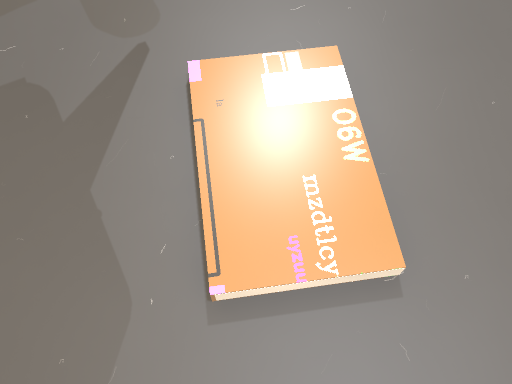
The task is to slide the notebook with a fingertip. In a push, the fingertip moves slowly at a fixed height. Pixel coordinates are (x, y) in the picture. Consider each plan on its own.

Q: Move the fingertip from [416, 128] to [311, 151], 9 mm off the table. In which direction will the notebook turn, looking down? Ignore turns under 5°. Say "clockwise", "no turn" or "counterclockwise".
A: no turn

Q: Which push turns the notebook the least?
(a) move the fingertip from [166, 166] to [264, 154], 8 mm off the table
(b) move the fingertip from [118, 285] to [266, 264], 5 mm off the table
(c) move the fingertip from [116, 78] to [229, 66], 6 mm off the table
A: (a)

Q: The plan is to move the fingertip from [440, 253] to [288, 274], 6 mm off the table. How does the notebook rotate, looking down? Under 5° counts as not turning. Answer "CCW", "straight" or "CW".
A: CW

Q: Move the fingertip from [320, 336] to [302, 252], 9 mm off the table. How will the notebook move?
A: It slides along with almost no turn.

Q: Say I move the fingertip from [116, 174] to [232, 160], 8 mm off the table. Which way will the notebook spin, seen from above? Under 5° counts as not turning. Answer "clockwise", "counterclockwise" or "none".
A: none

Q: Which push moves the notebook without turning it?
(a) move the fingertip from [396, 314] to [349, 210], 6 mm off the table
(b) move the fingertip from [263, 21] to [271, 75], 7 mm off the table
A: (b)

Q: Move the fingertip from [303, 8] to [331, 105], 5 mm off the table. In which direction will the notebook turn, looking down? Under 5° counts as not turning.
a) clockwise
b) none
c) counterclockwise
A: a

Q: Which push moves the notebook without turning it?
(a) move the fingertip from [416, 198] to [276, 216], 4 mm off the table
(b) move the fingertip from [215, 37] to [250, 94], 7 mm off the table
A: (b)

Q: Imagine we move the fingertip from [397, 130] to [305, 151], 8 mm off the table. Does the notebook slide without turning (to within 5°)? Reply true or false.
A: true
